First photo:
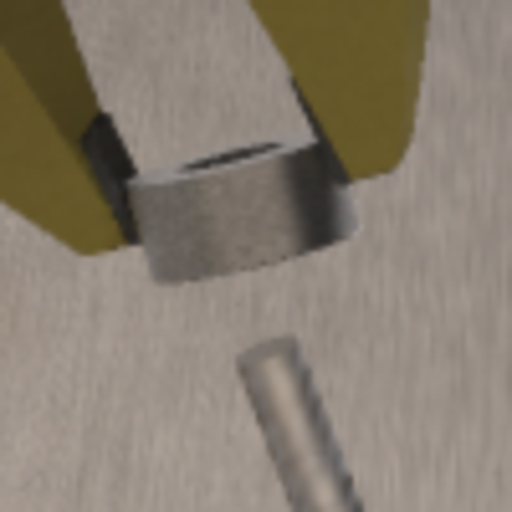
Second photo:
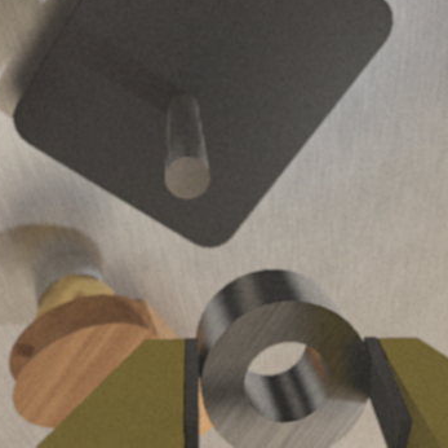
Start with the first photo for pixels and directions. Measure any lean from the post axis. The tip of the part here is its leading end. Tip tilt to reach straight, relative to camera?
8° away from the camera.
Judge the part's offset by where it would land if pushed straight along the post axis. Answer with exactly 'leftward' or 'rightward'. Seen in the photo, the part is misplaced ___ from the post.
rightward
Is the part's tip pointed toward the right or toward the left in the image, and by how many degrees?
Toward the left, 6°
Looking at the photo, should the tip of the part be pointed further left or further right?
It should be pointed further right.
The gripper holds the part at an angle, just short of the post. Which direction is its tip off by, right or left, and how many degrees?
Left, 6 degrees
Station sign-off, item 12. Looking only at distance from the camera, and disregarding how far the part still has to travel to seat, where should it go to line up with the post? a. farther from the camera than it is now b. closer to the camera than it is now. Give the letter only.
a
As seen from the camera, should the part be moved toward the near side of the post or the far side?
far
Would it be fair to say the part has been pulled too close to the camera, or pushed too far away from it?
pulled
